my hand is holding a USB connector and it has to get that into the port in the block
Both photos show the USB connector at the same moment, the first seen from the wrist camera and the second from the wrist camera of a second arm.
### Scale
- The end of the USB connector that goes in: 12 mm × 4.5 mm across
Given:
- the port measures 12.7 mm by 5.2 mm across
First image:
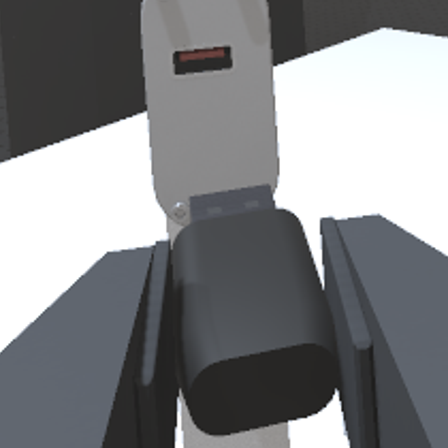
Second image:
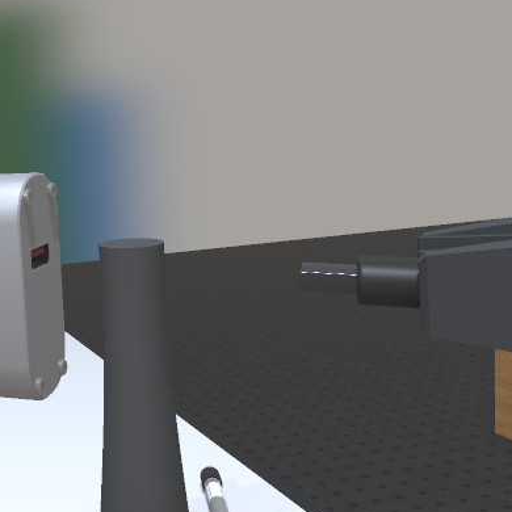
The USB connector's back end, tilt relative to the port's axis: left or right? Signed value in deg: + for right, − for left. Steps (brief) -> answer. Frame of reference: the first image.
Tip at [230, 203]
30 mm back along its center line: [253, 325]
If it were straight, that would be at [241, 315]
The difference has a component of 11.3 px right
At about 8.81 px/mm, that's 11.3 / 8.81 = 1.3 mm
Its back end leans asin(1.3 / 30) = 2° that way, so its tip points left
=> 2
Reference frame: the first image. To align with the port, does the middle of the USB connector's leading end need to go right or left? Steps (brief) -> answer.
Tip at [230, 203], port at [202, 60]
Gap along the axis ≈ 63.7 mm
Pushed straight in, it lands at [219, 79]
Its miss has a component of 15.3 px right
Scale that way ≈ 4.62 px/mm
Offset = 15.3 / 4.62 = 3.3 mm
=> left
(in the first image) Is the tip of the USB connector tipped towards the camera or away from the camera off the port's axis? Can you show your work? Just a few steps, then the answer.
If it were straight, the USB connector would be seen about 24° from end-on
It's seen about 27° from end-on
Its back end leans 27 - 24 = 3° away from the camera, so its tip points towards the camera
=> towards
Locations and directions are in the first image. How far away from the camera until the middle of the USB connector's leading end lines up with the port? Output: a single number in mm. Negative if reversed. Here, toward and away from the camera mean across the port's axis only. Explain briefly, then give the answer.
The first image: tip at [230, 203], port at [202, 60]
The second image: tip at [300, 276], port at [40, 256]
Let g be the gap along the axis, d the offset away from the first image's camera, and s the offset to the right in the first image
s ≈ 3.3 mm
In the first image it looks 21.1 mm out along the axis: 0.26 g + 0.96 d - 0.03 s = 21.1
In the second image it looks 60.6 mm out along the axis: 0.93 g + 0.06 d + 0.37 s = 60.6
Solving: g = 63.5 mm, d = 4.9 mm
=> -4.9
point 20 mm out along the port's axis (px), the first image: [203, 87]
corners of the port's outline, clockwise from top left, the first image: [172, 51], [231, 45], [232, 68], [174, 75]
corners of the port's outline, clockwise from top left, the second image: [30, 250], [48, 242], [49, 261], [31, 270]
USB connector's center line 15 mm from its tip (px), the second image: [372, 280]
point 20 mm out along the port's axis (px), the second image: [114, 257]
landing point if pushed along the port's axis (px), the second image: [45, 271]
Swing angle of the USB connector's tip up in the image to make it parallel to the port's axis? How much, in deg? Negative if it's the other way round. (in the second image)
-2
